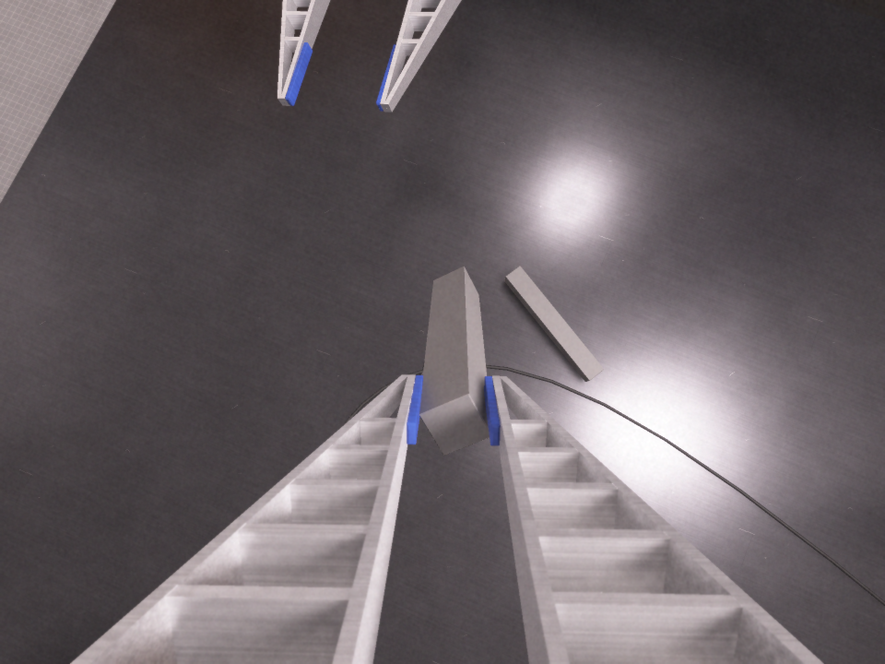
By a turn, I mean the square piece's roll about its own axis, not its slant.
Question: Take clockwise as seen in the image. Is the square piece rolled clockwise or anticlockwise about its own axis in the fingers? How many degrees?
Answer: anticlockwise, 26.7°

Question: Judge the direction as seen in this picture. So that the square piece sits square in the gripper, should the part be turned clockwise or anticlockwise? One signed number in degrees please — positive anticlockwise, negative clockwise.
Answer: -26.7
